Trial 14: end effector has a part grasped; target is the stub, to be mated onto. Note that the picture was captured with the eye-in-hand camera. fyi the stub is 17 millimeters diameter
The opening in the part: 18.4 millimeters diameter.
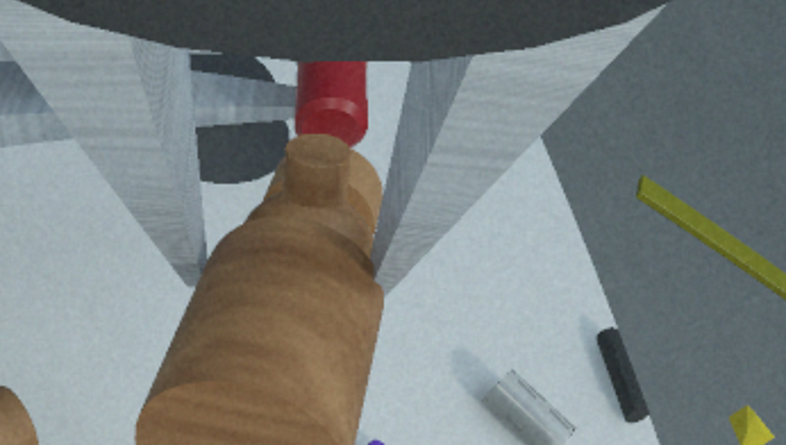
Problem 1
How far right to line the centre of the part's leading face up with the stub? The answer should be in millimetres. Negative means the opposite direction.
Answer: 0
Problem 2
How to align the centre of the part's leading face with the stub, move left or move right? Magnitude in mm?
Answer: 0 mm
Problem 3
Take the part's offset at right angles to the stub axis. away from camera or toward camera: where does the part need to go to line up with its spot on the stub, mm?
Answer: toward camera, 4 mm
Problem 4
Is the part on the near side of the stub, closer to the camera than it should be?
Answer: No
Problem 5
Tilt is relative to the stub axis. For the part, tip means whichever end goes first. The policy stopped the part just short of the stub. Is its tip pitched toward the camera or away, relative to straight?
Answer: Its tip is pitched away from the camera.
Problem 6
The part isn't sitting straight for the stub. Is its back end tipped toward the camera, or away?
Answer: Toward
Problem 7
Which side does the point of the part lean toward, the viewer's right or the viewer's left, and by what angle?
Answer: The viewer's right, 9°
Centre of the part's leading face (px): (327, 189)
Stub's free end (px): (330, 130)
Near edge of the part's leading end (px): (330, 141)
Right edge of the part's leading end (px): (383, 195)
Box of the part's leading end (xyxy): [273, 141, 383, 234]
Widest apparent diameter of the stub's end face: 58 px
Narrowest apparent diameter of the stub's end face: 43 px
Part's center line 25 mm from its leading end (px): (305, 255)
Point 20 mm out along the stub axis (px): (329, 192)
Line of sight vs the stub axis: 41°
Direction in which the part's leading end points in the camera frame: [0.17, -0.68, 0.71]
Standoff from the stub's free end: 15 mm
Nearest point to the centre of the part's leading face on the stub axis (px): (329, 176)
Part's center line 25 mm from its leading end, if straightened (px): (326, 276)
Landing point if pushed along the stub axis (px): (328, 144)
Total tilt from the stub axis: 15°
